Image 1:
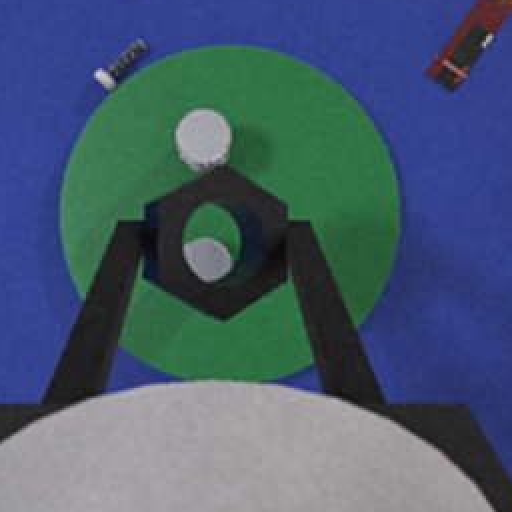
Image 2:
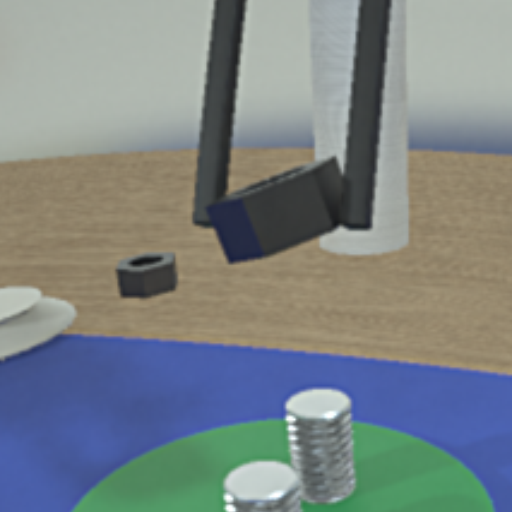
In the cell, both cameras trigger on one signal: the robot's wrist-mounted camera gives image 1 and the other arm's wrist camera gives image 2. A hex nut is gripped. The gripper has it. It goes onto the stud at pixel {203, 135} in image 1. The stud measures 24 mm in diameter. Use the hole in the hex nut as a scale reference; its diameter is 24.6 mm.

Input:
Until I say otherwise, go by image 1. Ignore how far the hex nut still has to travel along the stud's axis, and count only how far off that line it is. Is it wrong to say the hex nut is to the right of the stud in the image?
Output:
No
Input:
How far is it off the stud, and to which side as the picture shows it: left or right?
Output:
1 mm to the right
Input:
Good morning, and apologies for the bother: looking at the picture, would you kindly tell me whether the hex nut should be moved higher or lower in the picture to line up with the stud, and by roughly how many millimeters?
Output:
Higher, by 45 mm
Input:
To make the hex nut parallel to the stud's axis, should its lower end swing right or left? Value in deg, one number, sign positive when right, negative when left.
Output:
18
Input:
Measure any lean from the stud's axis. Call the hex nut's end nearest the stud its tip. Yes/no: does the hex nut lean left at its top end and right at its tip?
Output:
no
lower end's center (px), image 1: (203, 242)
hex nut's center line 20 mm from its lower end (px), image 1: (224, 242)
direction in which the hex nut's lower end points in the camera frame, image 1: [-0.32, 0.07, 0.95]
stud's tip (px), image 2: (260, 478)
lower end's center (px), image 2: (293, 238)
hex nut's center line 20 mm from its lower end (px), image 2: (270, 181)
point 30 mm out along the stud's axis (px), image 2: (250, 391)
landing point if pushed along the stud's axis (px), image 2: (306, 414)
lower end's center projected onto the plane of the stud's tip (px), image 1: (206, 242)
